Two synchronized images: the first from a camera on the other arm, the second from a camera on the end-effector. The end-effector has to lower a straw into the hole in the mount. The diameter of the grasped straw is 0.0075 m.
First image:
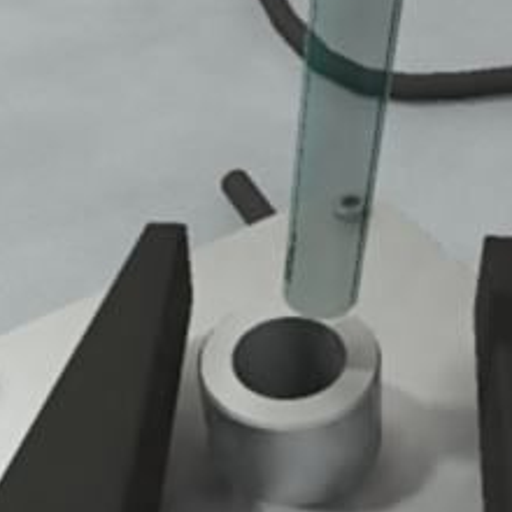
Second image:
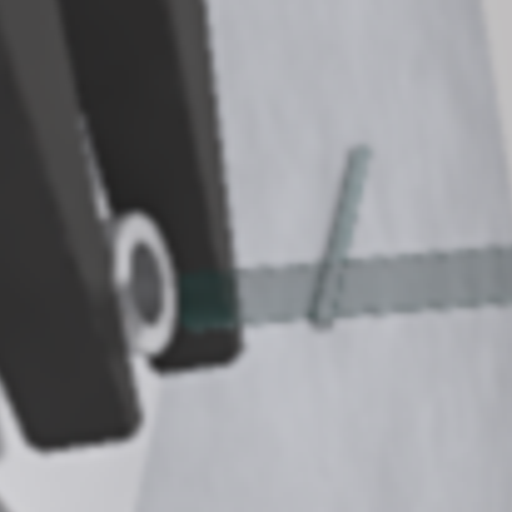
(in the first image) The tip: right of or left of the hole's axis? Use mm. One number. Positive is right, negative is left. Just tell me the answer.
4
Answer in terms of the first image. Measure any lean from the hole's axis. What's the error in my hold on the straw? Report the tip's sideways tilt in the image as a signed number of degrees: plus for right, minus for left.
-7°
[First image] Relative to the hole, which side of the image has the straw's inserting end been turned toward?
Left
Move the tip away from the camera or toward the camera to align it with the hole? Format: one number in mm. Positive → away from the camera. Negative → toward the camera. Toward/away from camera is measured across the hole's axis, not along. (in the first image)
-2
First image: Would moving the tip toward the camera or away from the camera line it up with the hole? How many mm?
Toward, 2 mm
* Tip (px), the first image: (320, 293)
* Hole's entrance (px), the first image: (289, 357)
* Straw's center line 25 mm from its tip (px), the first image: (346, 77)
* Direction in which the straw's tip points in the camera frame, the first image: [-0.10, 0.72, 0.69]
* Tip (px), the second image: (189, 301)
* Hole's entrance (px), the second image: (147, 283)
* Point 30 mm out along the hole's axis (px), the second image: (367, 254)
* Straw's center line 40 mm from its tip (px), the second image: (484, 277)
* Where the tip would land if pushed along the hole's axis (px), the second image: (142, 307)
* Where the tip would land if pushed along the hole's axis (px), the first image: (322, 338)
